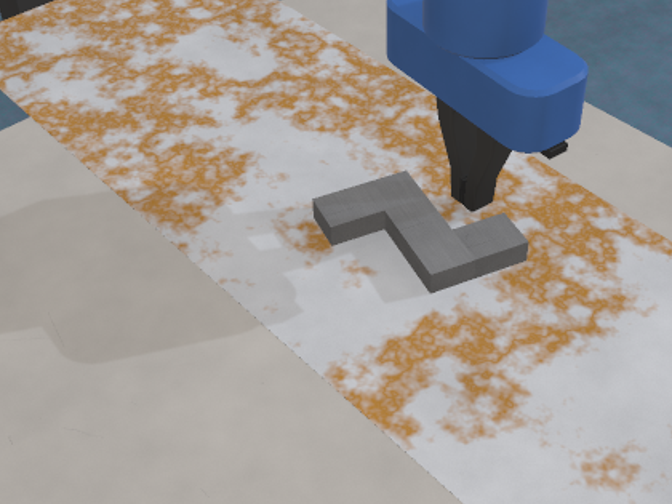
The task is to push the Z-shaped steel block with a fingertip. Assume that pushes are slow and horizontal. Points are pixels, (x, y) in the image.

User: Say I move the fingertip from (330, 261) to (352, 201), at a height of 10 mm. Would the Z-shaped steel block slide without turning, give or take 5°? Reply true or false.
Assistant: false
